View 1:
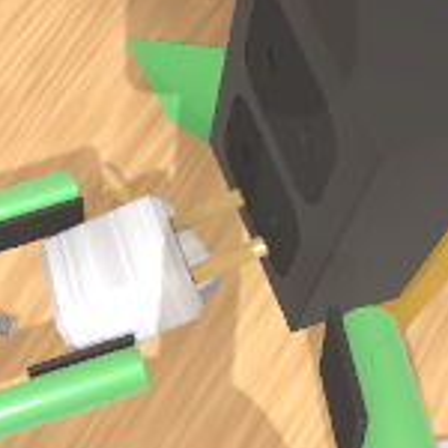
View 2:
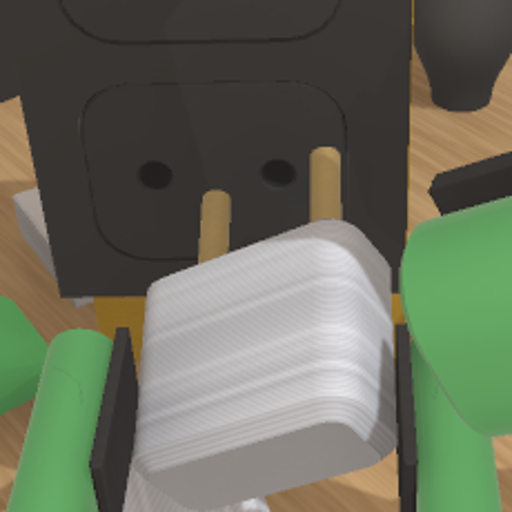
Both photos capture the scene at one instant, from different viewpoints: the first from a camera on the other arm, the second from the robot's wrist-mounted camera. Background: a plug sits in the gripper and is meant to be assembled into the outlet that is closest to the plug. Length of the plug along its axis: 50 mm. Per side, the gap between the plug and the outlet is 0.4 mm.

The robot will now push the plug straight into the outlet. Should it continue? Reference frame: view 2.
No. Swing the plug's rear end 2° left and 15° towards the camera, pivoting on its tip. Turn it 28° clockwise, as seen from its rear end. Move the plug 8 mm left and 5 mm away from the camera. Then guide it straight in.

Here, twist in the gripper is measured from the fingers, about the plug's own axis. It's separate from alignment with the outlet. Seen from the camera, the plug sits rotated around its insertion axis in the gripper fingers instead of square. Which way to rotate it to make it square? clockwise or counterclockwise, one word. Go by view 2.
clockwise

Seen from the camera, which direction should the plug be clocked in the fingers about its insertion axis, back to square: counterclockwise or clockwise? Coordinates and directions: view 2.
clockwise
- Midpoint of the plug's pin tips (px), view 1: [253, 219]
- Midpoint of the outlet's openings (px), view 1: [260, 187]
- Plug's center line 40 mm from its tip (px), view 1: [95, 287]
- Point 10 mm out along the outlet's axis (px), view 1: [220, 200]
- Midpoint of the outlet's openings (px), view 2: [216, 176]
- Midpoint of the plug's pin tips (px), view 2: [269, 176]
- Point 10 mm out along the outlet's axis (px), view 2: [211, 213]
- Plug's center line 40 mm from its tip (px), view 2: [264, 404]
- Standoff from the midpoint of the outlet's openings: 6 mm
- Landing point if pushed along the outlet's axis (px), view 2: [271, 155]
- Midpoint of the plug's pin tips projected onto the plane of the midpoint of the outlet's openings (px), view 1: [276, 212]
